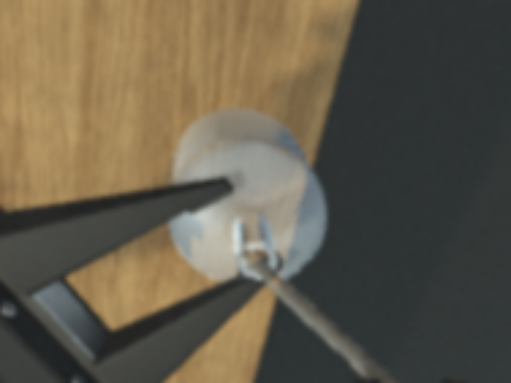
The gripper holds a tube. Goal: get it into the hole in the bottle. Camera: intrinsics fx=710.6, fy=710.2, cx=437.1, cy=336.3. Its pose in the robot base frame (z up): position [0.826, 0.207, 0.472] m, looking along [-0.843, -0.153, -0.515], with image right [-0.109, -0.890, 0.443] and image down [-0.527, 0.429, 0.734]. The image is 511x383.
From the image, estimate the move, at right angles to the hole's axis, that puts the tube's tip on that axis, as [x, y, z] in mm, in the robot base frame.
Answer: [-5.7, -1.0, 3.0]
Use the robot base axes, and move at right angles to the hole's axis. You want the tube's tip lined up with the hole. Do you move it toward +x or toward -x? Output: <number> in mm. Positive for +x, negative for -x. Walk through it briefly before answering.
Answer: Move to the right ≈ 2.7 mm, along [-0.21, -0.96, 0.18]
Move further from the camera ≈ 5.9 mm, along [-0.87, 0.27, 0.42]
x: 2.7 × -0.21 + 5.9 × -0.87 = -5.7 mm
Final answer: -5.7
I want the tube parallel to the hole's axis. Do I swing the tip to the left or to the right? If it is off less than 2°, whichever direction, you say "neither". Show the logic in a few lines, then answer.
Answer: Tip at (247, 255)
50 mm back along its center line: (328, 330)
If it were straight, that would be at (259, 331)
The difference has a component of 69.1 px to the right
At about 4.29 px/mm, that's 69.1 / 4.29 = 16.1 mm
Its rear end leans asin(16.1 / 50) = 19° that way, so its tip points to the left
Final answer: Right
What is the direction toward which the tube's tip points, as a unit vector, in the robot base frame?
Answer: [-0.28, 0.22, -0.93]
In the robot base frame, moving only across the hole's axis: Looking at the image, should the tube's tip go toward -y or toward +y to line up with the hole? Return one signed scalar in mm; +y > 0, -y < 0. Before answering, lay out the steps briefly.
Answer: Move to the right ≈ 2.7 mm, along [-0.21, -0.96, 0.18]
Move further from the camera ≈ 5.9 mm, along [-0.87, 0.27, 0.42]
y: 2.7 × -0.96 + 5.9 × 0.27 = -1.0 mm
Final answer: -1.0
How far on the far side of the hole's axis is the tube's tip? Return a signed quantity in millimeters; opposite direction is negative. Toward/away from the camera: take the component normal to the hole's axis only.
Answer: -5.9
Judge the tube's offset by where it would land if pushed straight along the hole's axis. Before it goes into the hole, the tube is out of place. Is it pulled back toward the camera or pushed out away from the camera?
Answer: Pulled back
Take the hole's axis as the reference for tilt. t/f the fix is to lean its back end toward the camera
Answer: true
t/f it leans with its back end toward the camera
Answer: false
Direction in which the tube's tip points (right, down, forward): [-0.58, -0.44, 0.68]
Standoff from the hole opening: 10.5 mm
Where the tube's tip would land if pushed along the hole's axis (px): (245, 243)
